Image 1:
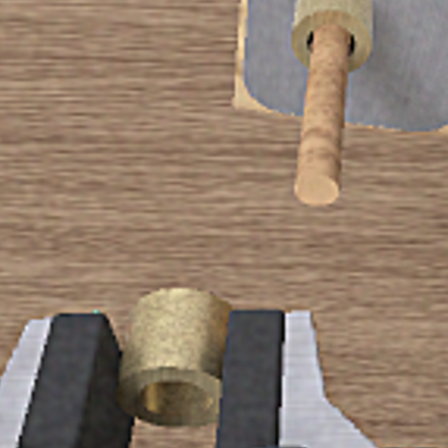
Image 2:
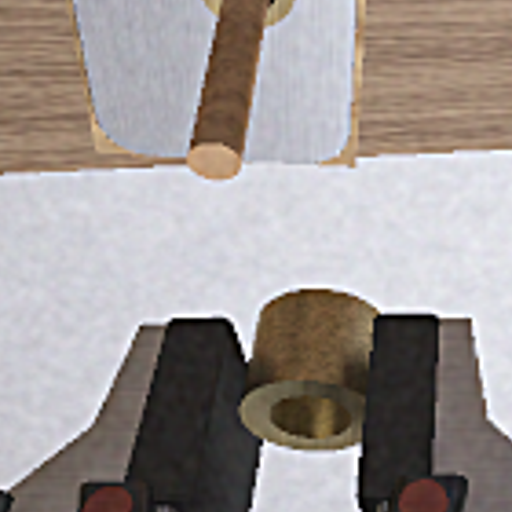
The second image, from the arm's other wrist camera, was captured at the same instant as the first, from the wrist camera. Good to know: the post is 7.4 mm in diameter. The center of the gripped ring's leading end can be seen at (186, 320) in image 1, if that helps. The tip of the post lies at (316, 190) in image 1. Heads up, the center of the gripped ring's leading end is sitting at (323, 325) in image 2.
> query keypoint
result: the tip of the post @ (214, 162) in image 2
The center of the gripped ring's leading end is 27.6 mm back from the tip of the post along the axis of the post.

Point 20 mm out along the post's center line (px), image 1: (307, 287)
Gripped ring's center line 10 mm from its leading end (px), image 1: (177, 381)
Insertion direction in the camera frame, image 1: [0.05, -0.73, 0.68]
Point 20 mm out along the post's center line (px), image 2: (192, 276)
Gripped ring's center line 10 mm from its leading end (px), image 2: (313, 397)
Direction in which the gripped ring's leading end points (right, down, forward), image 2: [-0.01, -0.73, 0.68]
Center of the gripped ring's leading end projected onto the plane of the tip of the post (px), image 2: (335, 164)
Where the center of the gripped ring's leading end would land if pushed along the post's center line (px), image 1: (215, 181)

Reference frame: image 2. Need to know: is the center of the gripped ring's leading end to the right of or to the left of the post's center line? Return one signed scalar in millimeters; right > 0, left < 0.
16

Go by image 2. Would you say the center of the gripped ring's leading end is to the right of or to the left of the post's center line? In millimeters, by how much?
Right, 16 mm

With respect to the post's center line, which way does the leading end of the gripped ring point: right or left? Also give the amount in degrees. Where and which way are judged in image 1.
Left, 3°

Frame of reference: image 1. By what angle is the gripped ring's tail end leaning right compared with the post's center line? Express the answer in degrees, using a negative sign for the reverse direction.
3
